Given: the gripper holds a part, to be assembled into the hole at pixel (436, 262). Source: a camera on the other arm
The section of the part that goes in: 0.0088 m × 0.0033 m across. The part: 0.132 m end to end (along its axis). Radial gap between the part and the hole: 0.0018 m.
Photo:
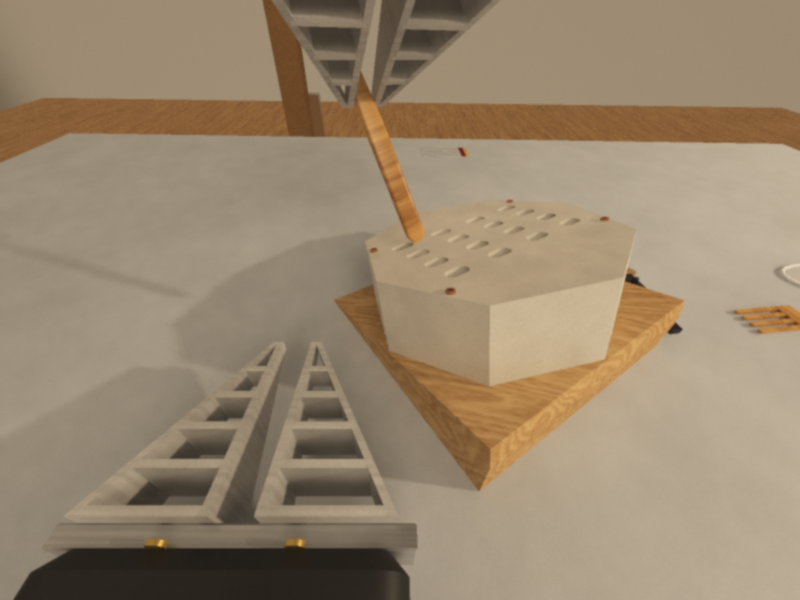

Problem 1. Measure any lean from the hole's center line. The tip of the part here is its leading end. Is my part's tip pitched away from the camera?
No.
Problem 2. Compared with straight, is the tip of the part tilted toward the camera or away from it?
The tip is tilted 10.7° toward the camera.
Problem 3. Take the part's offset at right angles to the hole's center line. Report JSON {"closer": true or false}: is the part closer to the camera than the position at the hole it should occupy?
{"closer": false}
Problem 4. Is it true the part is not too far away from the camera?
No
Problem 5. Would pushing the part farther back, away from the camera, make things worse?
Yes
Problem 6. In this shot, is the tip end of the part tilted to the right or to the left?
It's tilted to the right.
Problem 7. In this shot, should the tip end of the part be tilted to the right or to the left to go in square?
It should be tilted to the left.
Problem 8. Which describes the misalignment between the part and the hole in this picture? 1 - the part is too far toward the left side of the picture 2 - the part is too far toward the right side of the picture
1
